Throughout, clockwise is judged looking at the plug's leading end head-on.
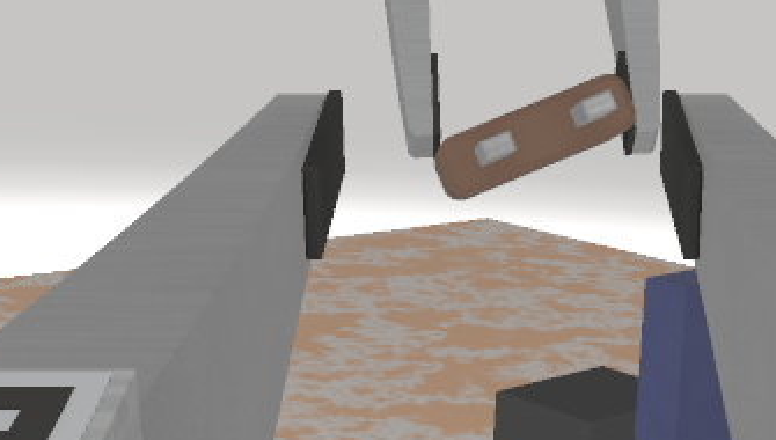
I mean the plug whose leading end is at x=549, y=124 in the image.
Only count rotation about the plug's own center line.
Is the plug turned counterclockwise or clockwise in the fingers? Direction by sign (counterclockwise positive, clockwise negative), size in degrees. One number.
21
